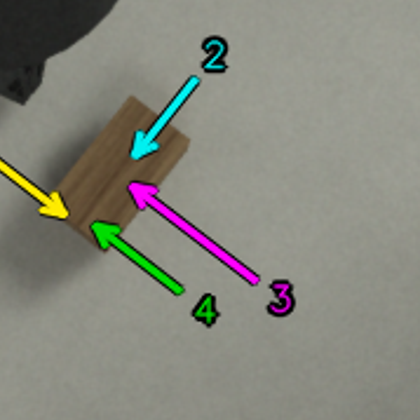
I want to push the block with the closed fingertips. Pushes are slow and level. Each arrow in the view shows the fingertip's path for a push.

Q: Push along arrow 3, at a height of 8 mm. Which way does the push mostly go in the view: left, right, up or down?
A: left

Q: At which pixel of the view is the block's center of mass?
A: (118, 175)

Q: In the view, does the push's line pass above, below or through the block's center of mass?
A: Through it

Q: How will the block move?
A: It slides along with almost no turn.
